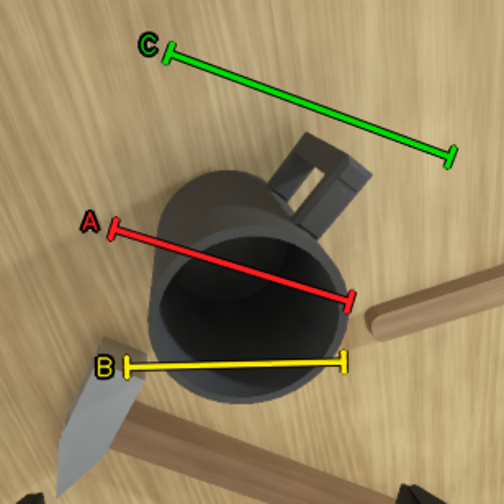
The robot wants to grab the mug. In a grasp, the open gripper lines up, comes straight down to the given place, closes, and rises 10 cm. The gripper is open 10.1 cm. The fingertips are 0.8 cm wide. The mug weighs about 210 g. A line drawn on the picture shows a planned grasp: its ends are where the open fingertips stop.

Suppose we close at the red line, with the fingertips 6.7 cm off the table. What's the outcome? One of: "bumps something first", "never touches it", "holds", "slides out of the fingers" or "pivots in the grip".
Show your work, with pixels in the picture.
Open fingertips: [113, 229] and [349, 301]
Way in: clear.
The fingers overlap it by 2.6 cm from their tips.
Width at the pads: 7.1 cm
Once gripped, the pads press on it about 10° from head-on.
Weight: about 210 g
Center of mass: [241, 259], 0.4 cm horizontally from the middle of where it's gripped
The pads can hold that.
Answer: holds
